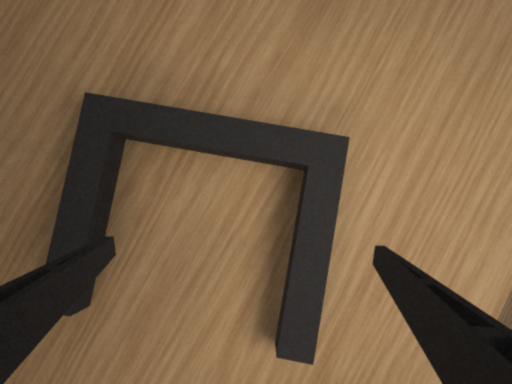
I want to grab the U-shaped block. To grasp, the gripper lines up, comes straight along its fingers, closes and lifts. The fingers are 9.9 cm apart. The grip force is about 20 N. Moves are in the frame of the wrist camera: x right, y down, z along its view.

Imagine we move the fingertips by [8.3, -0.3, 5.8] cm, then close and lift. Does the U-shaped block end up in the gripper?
No

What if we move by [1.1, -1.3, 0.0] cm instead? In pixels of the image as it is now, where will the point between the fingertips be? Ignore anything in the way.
[271, 217]
